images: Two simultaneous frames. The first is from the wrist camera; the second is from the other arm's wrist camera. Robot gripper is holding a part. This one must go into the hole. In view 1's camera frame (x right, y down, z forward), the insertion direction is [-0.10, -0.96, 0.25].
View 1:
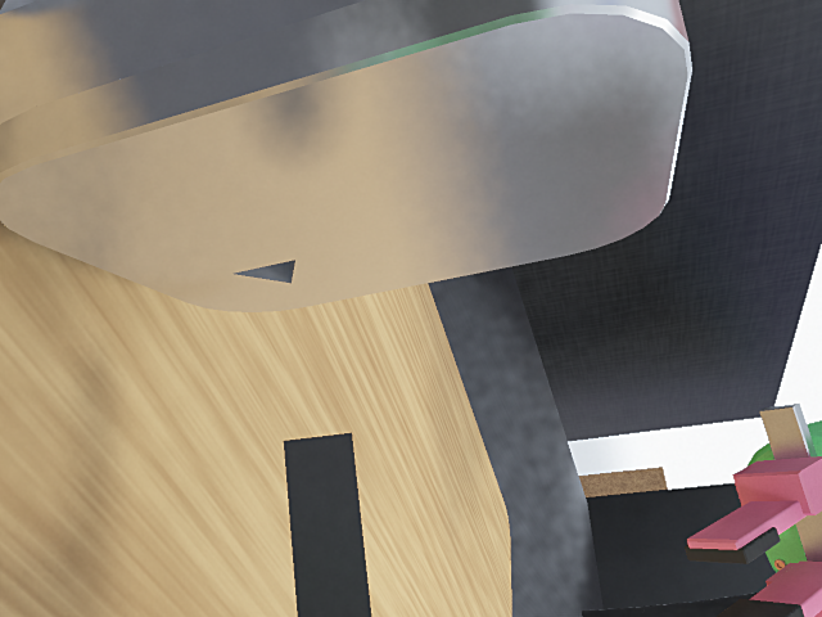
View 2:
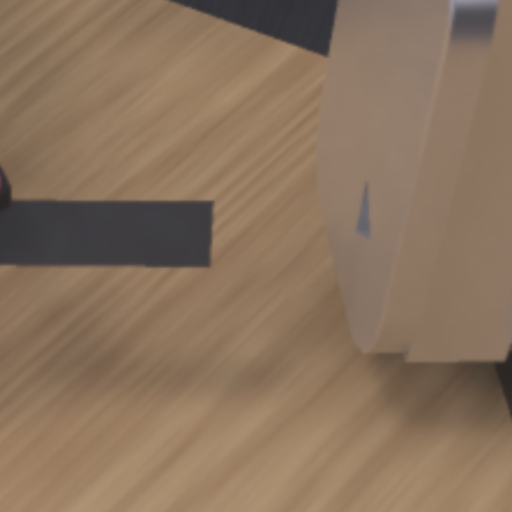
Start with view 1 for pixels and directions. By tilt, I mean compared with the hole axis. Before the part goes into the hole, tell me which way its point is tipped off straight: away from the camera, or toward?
Away

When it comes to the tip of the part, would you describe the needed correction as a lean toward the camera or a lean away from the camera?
Toward

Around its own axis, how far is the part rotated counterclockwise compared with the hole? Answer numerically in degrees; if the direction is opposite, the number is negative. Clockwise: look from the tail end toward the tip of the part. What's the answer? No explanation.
-23

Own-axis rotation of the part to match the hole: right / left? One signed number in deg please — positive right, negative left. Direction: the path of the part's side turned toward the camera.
-23

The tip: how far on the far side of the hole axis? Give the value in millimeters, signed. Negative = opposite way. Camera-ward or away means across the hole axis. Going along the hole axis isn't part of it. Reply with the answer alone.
4

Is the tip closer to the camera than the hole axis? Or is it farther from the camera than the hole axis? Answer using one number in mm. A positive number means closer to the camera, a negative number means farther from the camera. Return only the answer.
-4
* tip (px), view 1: [318, 439]
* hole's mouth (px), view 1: [273, 272]
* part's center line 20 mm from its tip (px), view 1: [333, 603]
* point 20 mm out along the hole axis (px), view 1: [282, 425]
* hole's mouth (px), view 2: [364, 216]
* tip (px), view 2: [209, 234]
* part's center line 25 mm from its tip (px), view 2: [21, 232]
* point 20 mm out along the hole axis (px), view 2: [214, 220]
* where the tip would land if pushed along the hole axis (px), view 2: [374, 229]
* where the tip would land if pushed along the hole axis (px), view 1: [306, 281]
